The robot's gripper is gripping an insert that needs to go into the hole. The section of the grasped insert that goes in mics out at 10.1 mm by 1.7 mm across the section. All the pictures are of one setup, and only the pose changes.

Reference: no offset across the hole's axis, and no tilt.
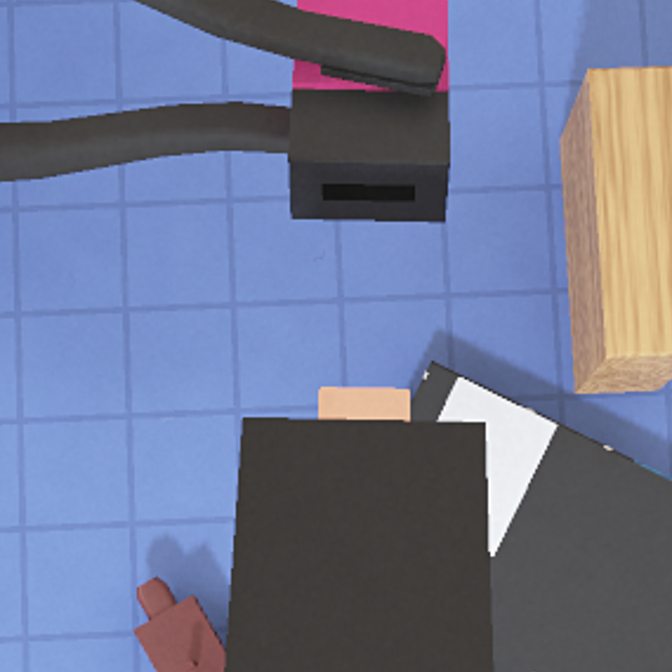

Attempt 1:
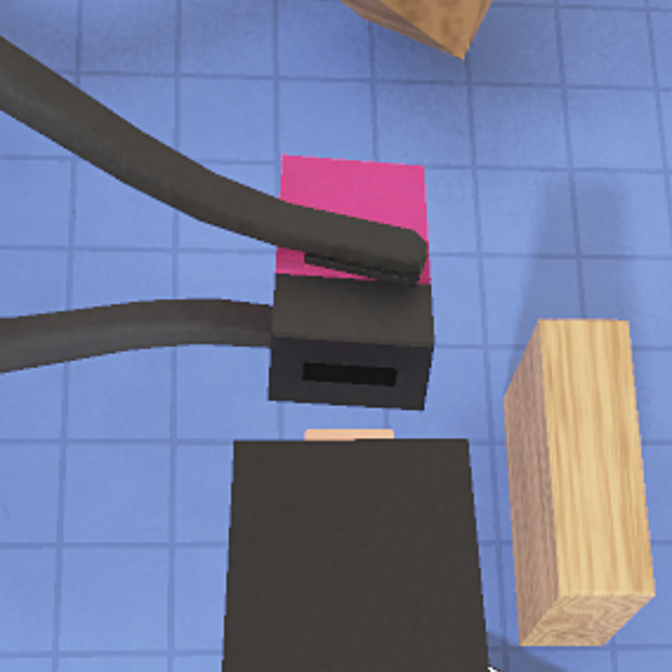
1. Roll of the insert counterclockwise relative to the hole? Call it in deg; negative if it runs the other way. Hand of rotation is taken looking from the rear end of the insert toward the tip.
5
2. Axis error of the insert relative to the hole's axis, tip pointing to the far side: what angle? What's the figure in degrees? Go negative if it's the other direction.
-3
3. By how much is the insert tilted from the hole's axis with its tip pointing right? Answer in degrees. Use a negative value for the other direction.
-1
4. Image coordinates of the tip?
[349, 434]
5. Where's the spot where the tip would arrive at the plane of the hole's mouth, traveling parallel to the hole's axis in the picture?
[349, 377]

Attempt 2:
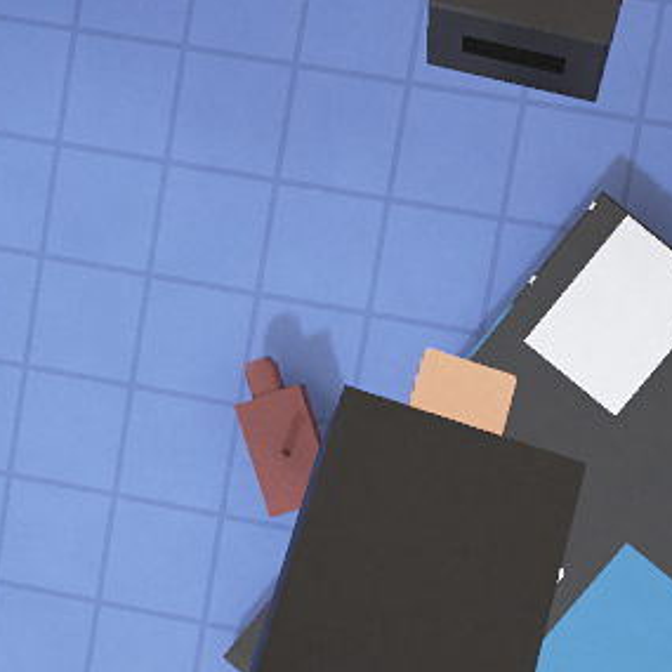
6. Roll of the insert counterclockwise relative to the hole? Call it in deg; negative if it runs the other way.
-10
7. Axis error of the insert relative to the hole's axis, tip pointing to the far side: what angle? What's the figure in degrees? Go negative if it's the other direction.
0
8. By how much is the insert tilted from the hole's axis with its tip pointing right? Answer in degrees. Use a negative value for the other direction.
0
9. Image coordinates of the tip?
[470, 364]
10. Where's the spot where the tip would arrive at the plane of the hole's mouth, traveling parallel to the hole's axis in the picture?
[541, 110]

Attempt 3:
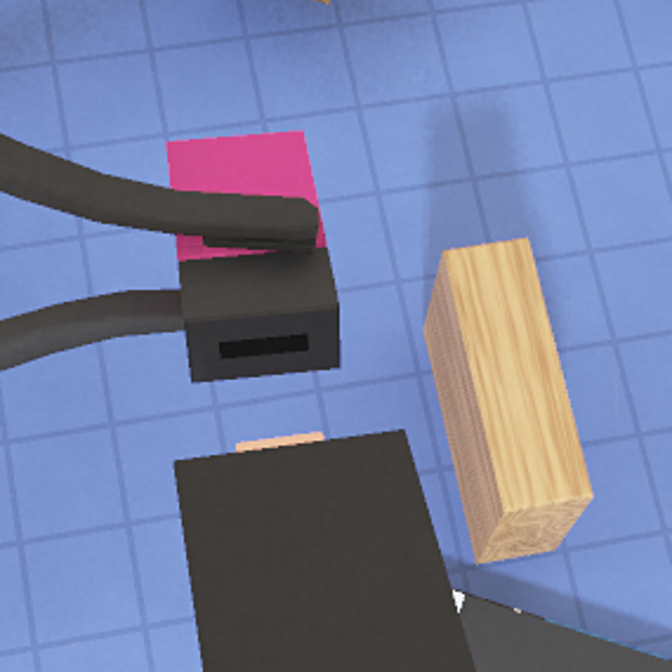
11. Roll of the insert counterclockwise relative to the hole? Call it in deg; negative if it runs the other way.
0
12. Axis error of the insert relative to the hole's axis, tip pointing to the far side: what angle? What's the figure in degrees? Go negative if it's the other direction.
0
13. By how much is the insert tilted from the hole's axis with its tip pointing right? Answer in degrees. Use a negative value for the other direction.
-2
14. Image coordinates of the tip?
[279, 442]
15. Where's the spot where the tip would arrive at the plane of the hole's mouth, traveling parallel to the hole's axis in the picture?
[262, 329]

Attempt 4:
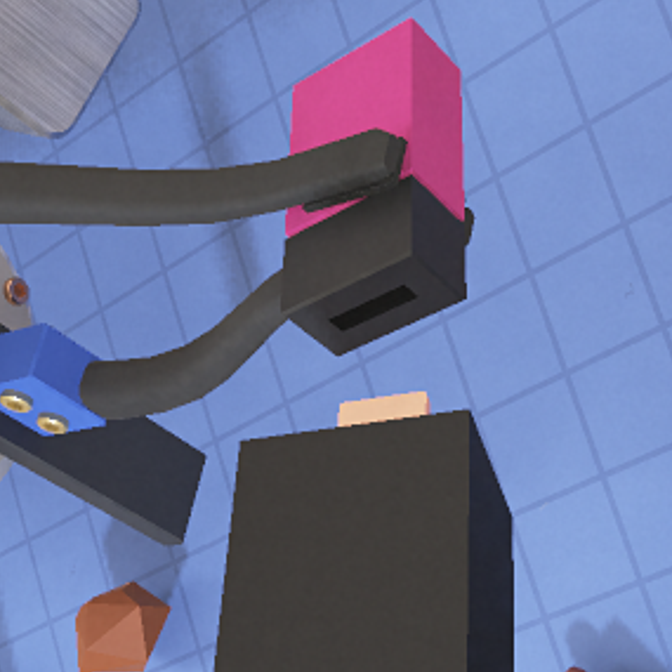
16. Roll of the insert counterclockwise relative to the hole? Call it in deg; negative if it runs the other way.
-21
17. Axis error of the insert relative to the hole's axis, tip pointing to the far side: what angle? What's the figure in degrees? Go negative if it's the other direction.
2
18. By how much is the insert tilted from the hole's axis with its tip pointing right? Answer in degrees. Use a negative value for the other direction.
2
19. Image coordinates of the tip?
[384, 401]
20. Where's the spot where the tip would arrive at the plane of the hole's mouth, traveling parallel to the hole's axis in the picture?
[385, 304]

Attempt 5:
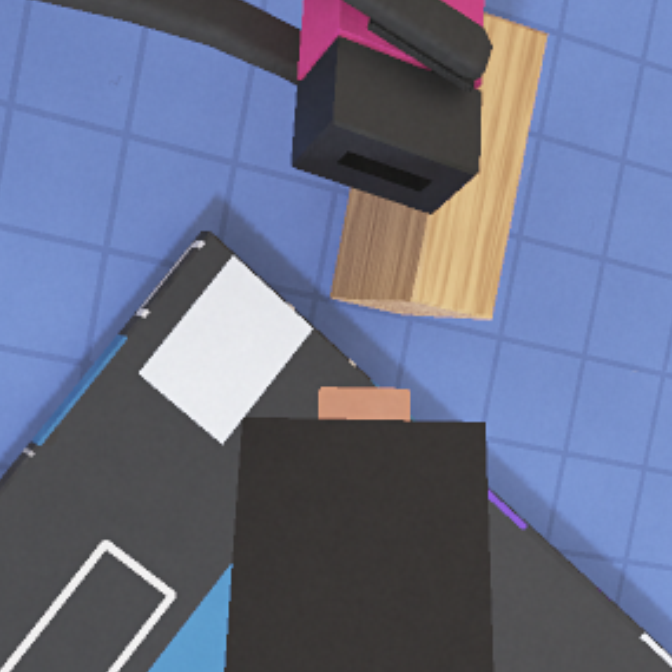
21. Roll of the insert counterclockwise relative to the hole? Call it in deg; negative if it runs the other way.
28
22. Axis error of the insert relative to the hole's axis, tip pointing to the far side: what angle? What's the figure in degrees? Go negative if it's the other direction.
10
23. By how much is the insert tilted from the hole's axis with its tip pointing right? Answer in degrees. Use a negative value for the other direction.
-2
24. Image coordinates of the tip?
[364, 392]
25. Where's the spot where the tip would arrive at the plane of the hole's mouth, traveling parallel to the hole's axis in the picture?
[376, 180]

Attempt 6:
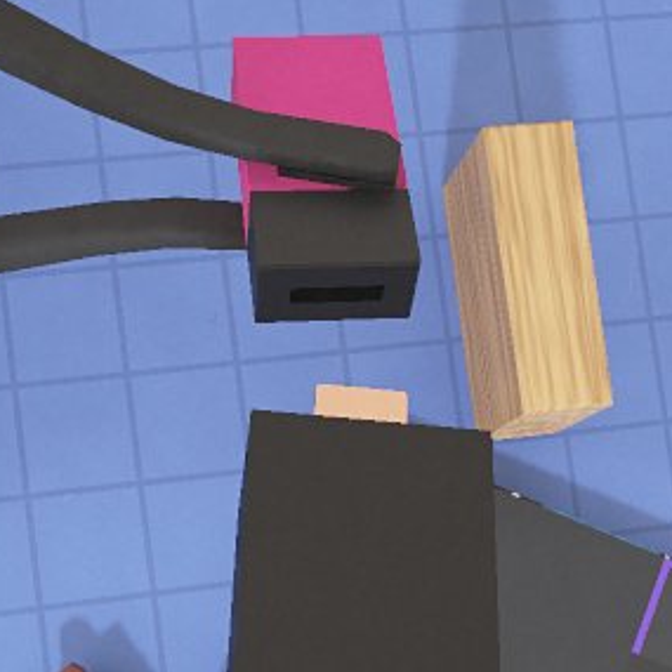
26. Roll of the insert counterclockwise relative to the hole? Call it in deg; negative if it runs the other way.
-2
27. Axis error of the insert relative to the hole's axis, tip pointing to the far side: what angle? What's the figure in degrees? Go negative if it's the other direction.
1
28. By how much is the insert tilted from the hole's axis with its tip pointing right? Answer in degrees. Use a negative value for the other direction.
8
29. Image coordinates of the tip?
[360, 392]
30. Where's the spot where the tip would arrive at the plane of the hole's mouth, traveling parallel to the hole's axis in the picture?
[342, 268]

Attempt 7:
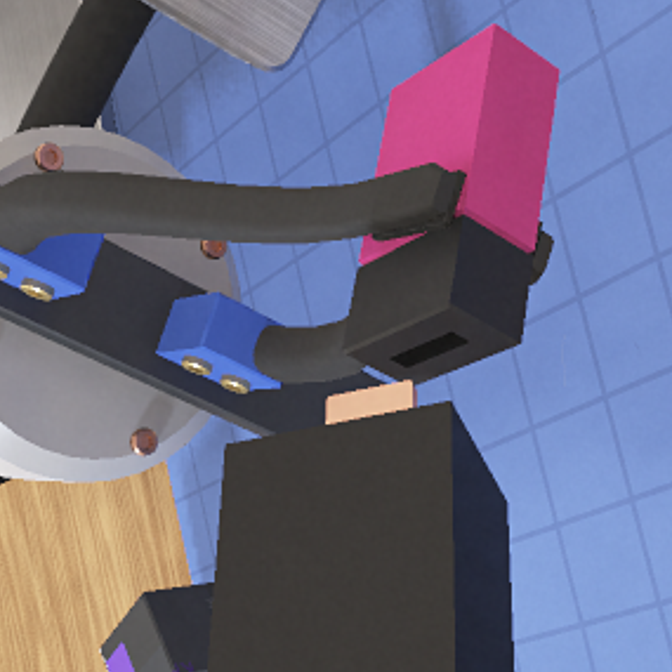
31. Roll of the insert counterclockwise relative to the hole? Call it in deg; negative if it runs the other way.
-30
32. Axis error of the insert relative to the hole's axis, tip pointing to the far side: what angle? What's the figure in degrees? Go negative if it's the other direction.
10
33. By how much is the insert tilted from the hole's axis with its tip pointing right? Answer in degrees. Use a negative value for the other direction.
-8
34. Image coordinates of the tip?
[372, 392]
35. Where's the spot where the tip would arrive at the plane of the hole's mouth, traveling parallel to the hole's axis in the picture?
[382, 333]
